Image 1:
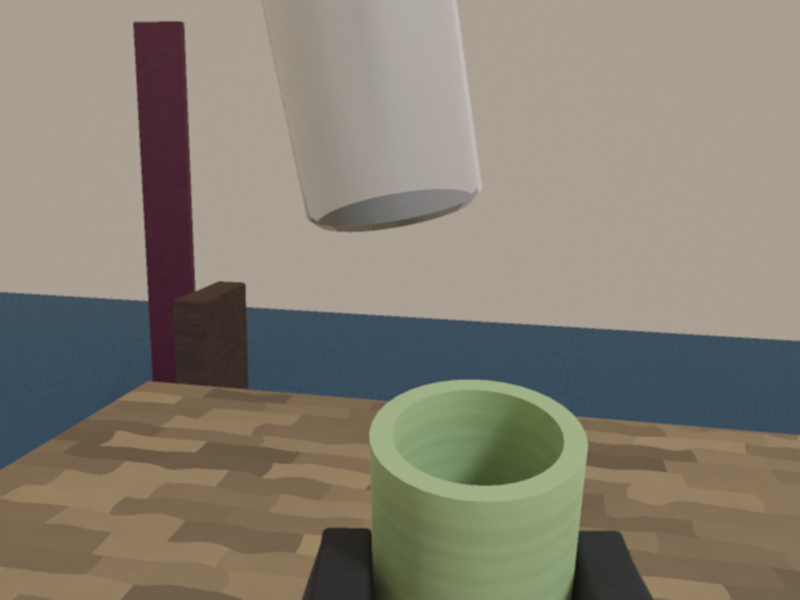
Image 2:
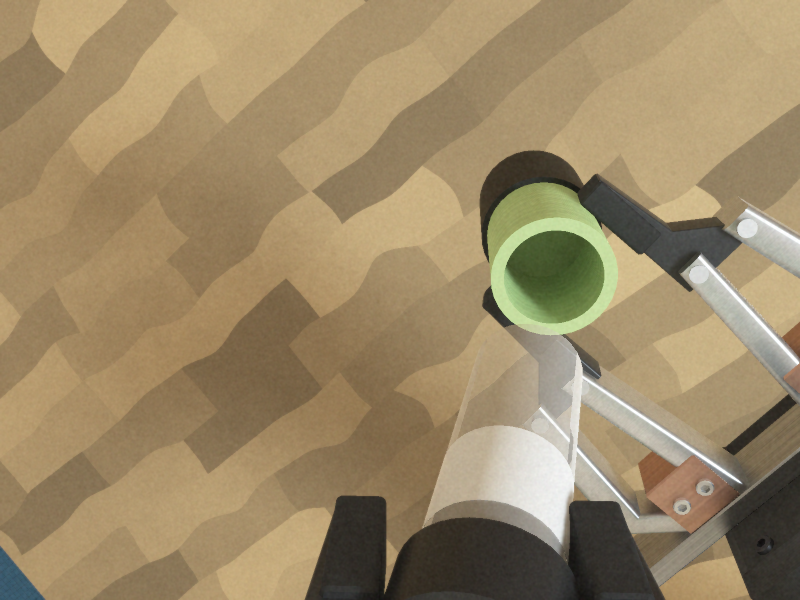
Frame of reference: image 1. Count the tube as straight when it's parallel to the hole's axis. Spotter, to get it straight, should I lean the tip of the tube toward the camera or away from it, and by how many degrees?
Away from the camera, 4°

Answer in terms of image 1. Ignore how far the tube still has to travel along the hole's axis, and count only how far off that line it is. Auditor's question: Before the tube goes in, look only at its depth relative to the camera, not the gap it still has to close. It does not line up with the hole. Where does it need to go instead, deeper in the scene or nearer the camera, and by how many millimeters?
Nearer the camera, 1 mm

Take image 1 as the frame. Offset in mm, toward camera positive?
-1 mm

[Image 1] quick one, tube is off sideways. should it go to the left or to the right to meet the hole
to the right

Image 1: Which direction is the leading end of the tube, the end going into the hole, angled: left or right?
right
